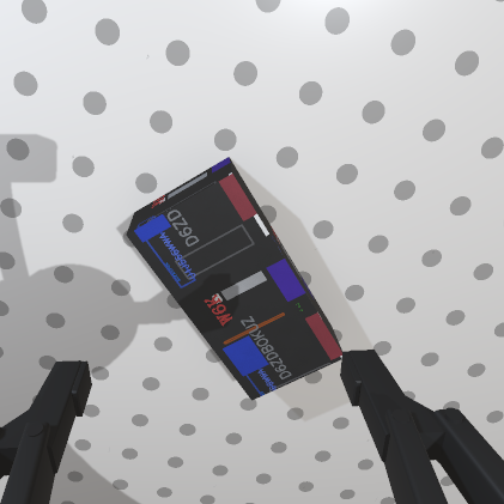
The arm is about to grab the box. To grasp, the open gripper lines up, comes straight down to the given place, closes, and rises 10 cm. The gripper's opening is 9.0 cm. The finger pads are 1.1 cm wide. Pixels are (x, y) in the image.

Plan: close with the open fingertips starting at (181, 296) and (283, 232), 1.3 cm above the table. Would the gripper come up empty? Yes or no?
No
